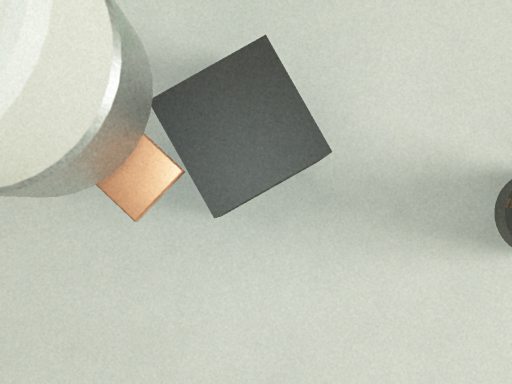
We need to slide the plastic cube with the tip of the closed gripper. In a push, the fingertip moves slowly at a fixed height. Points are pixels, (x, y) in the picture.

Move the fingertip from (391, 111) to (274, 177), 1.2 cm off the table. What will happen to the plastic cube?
It slides, and turns clockwise by about 35° (seen from above).
